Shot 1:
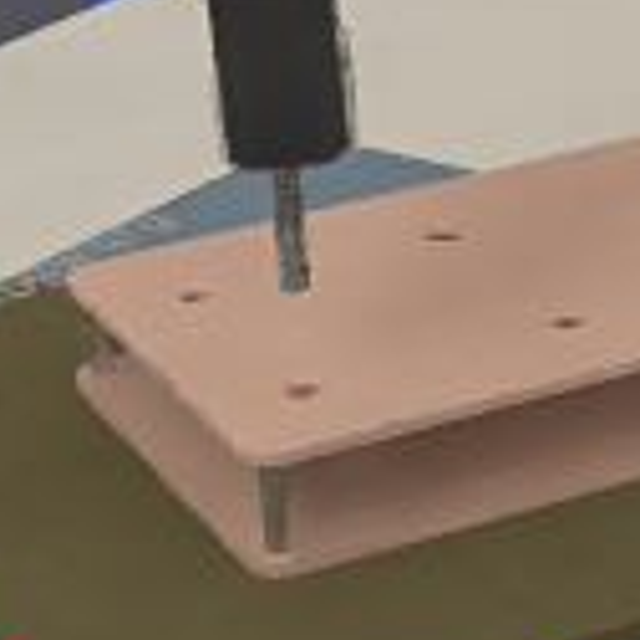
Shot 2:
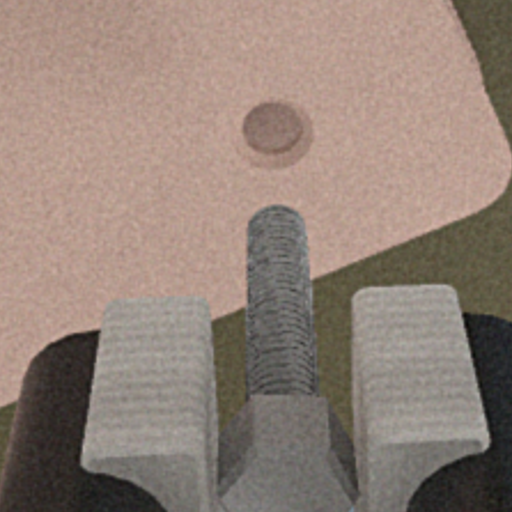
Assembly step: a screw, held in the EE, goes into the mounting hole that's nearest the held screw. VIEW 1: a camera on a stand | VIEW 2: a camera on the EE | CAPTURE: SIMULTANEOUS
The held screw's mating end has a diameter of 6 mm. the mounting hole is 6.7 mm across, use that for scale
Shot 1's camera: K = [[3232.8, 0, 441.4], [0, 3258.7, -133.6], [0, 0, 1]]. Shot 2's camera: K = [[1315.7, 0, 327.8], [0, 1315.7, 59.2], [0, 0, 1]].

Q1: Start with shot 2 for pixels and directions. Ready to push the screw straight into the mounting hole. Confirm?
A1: Yes. It's lined up and straight, so guide it straight in.
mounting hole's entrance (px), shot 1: [302, 386]
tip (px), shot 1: [294, 287]
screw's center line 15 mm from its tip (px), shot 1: [288, 209]
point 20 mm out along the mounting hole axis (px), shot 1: [294, 283]
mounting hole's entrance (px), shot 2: [272, 133]
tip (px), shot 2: [276, 229]
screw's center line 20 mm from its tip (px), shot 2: [281, 358]
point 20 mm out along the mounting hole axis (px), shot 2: [275, 232]
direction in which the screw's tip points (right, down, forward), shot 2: [-0.06, -0.42, 0.91]
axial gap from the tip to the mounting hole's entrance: 19.3 mm
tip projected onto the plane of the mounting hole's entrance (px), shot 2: [273, 134]
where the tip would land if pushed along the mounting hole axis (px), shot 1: [302, 386]
